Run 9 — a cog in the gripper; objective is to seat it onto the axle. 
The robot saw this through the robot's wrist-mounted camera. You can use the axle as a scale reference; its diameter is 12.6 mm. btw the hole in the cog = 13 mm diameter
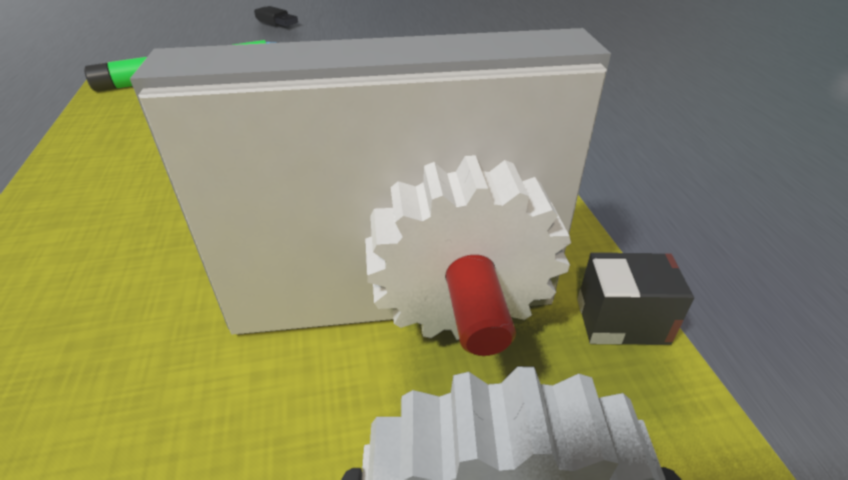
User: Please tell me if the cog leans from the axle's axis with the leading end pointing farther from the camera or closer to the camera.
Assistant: Farther
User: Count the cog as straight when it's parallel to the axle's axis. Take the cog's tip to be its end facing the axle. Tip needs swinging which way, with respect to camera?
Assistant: Toward the camera.
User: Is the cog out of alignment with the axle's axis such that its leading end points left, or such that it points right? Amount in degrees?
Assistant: 6° right
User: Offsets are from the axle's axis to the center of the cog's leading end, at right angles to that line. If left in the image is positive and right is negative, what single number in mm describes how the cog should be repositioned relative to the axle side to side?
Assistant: -3.0 mm
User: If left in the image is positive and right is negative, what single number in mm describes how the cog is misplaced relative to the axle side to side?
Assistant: +3.0 mm
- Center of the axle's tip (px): (489, 341)
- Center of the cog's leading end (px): (502, 450)
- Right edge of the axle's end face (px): (511, 336)
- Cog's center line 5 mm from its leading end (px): (505, 476)
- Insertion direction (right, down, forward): [-0.12, -0.64, 0.76]
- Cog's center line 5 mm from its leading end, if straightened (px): (508, 476)
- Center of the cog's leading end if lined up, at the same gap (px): (516, 441)
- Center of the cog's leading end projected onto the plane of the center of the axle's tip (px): (477, 351)
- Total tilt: 6°
